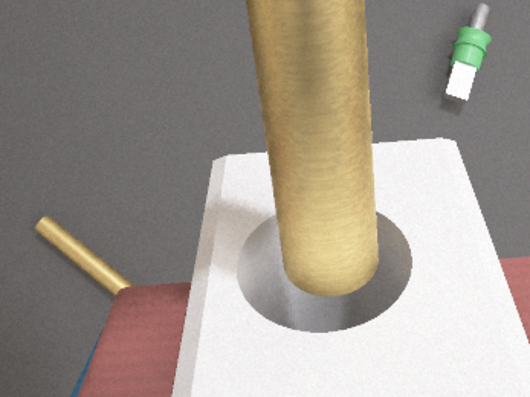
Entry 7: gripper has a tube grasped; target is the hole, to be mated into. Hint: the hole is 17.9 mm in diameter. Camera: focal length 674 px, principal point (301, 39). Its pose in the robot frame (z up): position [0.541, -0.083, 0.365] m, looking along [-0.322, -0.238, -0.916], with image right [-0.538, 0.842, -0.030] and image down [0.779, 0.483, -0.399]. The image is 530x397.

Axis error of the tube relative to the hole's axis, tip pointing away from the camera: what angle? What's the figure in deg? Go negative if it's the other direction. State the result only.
0
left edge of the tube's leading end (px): (283, 263)
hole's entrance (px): (323, 258)
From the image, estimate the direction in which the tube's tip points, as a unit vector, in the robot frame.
[0.50, 0.40, -0.77]
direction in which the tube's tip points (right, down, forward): [0.09, 0.89, 0.45]
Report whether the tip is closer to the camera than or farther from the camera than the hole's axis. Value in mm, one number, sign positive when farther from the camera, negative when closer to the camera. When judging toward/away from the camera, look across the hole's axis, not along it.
-1.5
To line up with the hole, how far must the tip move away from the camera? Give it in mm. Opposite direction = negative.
+1.5
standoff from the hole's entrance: 1.4 mm
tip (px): (330, 258)
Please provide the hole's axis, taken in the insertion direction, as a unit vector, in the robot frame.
[0.50, 0.40, -0.77]
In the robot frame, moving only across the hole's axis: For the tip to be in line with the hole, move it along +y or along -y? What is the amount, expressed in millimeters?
-y, 1.2 mm
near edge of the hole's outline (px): (330, 332)
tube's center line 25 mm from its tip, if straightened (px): (308, 32)
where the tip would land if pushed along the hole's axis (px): (331, 269)
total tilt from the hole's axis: 0°
